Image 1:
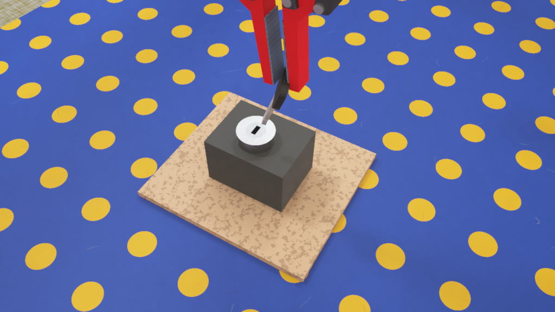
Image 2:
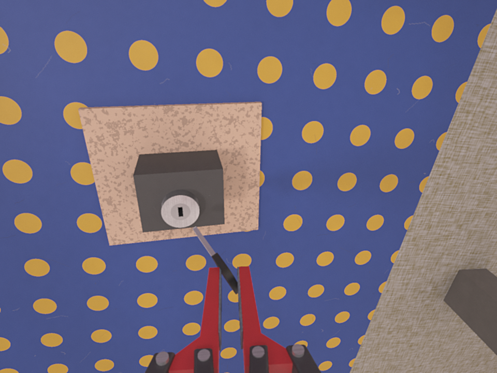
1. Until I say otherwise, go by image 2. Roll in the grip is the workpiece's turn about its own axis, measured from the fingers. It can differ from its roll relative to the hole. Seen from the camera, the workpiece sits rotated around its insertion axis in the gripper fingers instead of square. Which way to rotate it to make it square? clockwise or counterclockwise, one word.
clockwise
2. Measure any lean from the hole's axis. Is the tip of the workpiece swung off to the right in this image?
No.
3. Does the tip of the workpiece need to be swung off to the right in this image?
Yes.
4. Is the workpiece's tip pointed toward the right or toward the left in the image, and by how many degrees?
Toward the left, 21°
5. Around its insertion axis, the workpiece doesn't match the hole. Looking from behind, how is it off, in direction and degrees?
Counter-clockwise by 20°
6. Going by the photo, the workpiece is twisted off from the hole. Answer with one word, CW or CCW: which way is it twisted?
CCW
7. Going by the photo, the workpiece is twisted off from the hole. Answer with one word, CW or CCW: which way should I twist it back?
CW
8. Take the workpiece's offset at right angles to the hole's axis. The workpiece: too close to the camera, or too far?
Too far
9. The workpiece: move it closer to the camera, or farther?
Closer
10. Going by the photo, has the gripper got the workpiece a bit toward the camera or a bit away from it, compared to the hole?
A bit away from the camera, 4.0 mm.
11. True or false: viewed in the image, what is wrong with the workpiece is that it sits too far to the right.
True
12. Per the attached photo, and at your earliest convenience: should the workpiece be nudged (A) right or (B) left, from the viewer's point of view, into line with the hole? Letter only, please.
B
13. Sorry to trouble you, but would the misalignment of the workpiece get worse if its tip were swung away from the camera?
No
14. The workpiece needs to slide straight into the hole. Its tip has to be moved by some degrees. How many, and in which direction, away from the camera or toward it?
6 degrees, away from the camera.
